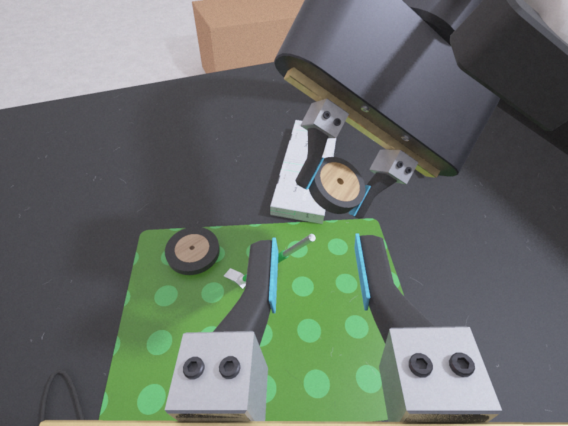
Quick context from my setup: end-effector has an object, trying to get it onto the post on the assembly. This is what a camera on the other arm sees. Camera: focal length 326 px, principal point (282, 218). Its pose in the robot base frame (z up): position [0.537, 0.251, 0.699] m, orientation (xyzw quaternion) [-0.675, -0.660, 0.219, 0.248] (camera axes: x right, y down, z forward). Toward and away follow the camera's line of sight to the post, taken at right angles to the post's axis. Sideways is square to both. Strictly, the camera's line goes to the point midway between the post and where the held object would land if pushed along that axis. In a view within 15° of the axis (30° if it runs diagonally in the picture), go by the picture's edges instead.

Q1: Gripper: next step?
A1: Swing the object's back end 4° toward the bottom of the picture, pivoting on its leading end. Shift the object 18.5 mm toward the bottom of the picture and 30.0 mm nearer to the camera. Then push it straight on.
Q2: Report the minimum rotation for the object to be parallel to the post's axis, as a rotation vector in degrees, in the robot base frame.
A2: [-3, 3, 0]
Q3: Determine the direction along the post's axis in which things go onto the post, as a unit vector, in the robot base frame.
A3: [-0.26, -0.37, -0.89]
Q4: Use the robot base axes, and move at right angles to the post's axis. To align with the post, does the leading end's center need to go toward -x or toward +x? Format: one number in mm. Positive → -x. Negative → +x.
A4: -33.0
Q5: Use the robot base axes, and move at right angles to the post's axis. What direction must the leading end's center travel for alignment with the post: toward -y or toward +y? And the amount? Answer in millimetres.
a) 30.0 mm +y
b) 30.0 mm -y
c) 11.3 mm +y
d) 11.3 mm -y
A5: d
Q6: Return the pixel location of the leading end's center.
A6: (332, 189)
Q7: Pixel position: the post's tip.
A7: (312, 237)
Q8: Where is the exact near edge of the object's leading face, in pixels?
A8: (314, 201)
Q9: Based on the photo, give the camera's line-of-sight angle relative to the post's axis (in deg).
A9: 35
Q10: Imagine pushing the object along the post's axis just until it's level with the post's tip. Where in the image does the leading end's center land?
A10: (324, 195)
